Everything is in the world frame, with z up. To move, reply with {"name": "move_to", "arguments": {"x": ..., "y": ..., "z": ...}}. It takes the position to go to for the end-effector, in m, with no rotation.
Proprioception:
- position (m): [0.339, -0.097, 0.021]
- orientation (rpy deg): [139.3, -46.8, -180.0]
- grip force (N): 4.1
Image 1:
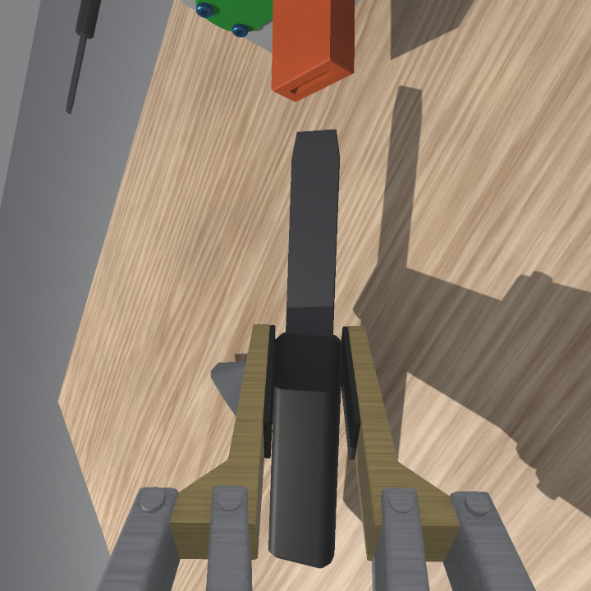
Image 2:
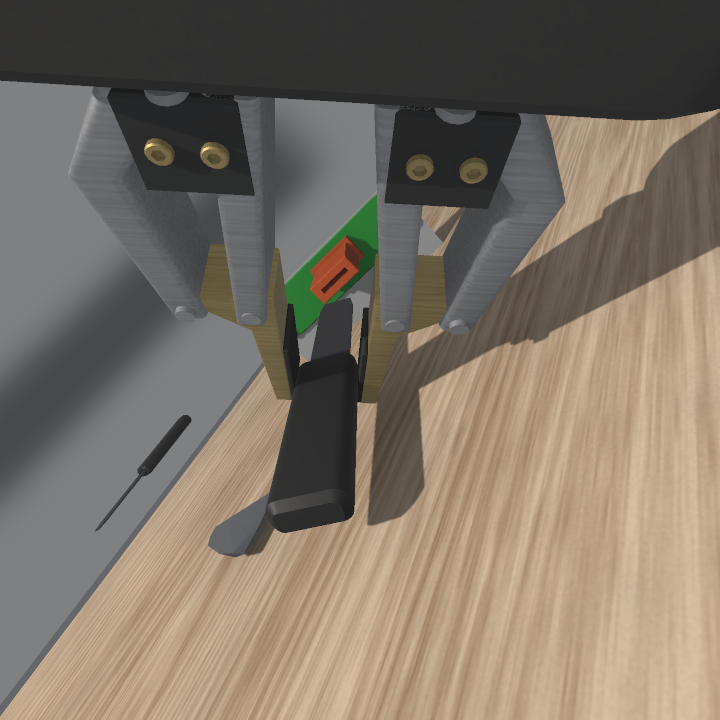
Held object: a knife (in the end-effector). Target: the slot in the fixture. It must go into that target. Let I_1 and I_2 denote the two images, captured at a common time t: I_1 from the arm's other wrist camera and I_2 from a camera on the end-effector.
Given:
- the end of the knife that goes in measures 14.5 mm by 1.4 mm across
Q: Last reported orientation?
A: [139.3, -46.8, -180.0]
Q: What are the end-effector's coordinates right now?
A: [0.339, -0.097, 0.021]
